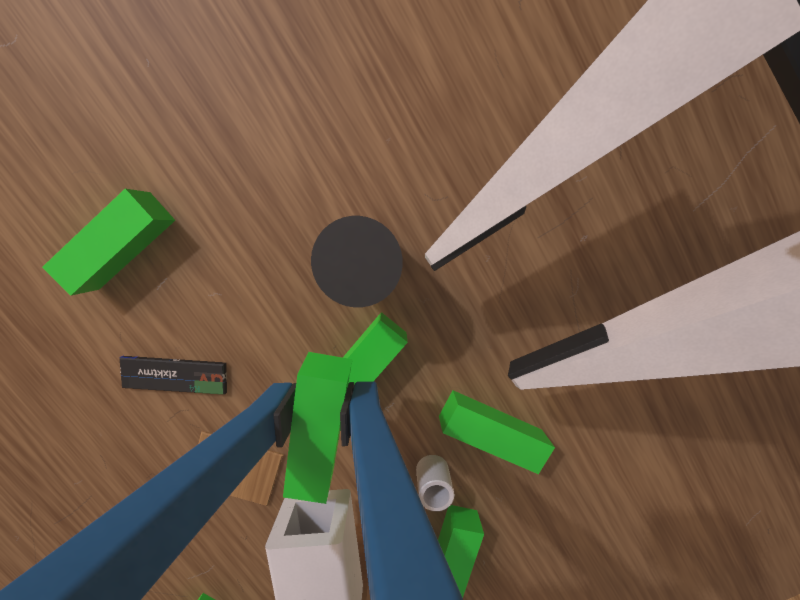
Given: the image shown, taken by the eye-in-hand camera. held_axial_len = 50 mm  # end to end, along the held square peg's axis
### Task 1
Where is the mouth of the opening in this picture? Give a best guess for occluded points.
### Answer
(311, 516)

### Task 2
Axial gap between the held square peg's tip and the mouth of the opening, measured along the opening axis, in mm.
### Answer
14.5 mm

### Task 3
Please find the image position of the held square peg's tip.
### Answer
(309, 483)

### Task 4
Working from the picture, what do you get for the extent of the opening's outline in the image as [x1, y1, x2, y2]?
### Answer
[283, 498, 336, 535]

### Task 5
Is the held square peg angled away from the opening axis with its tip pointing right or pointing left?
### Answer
left

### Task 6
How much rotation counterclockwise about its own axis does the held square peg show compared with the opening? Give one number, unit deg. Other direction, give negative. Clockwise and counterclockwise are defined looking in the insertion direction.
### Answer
0

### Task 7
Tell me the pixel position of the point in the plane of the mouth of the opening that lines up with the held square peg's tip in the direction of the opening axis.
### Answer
(314, 517)

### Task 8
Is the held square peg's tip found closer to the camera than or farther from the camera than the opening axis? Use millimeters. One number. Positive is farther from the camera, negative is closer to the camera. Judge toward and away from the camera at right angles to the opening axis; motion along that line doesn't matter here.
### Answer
-0.9

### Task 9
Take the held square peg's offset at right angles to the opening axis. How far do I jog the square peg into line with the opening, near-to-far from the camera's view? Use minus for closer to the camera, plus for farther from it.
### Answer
+0.9 mm

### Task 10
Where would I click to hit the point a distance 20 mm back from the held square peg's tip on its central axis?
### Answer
(315, 439)

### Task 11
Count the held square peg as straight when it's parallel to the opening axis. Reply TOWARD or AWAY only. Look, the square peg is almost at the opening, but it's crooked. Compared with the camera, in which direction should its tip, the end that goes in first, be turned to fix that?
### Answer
TOWARD

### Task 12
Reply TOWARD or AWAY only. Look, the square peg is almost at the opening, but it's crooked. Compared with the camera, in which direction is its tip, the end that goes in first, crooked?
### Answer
AWAY

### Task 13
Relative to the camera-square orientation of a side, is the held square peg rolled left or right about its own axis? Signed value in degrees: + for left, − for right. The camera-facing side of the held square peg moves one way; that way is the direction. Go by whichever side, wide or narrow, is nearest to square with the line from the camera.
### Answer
6

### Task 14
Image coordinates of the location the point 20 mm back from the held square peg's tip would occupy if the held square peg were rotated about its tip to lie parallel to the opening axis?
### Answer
(301, 434)

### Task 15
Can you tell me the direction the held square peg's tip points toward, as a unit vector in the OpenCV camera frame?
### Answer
[-0.19, 0.93, 0.33]

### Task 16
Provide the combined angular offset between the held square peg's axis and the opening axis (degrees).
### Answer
18
